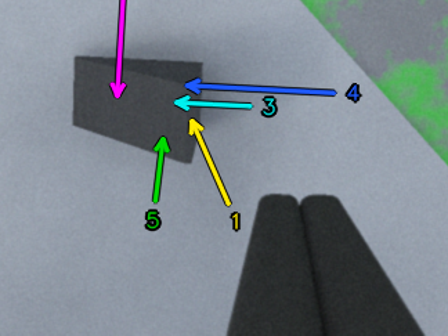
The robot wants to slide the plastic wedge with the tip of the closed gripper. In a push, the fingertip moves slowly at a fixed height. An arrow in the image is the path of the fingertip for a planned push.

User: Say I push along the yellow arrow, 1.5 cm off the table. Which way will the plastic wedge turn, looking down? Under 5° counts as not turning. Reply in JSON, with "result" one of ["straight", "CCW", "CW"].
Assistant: {"result": "CCW"}
